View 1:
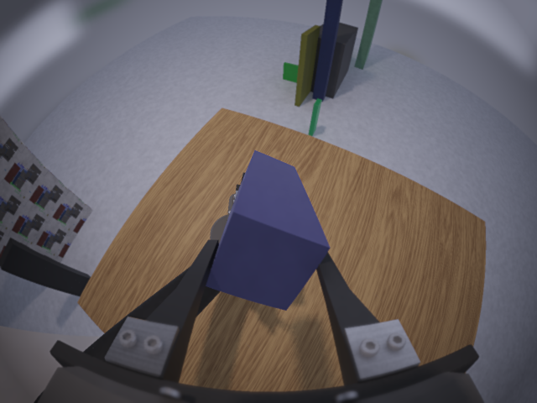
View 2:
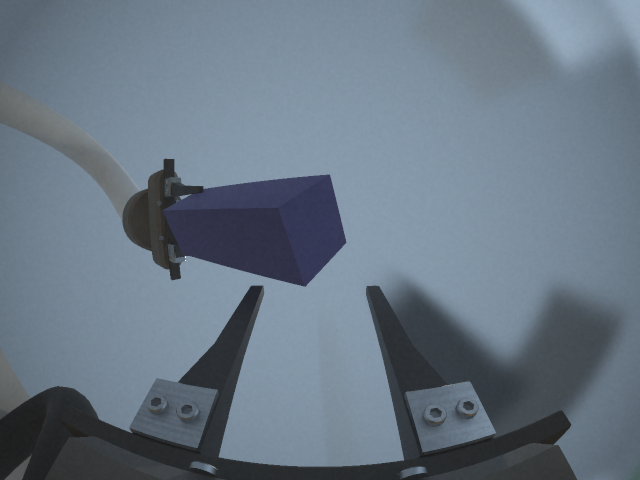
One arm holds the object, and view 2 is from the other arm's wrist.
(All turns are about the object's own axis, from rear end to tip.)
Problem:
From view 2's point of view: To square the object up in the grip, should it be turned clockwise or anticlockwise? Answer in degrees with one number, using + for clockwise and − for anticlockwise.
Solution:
23
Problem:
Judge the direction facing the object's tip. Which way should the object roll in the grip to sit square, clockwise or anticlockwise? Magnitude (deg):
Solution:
clockwise, 23°
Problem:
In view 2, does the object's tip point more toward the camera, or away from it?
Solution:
toward
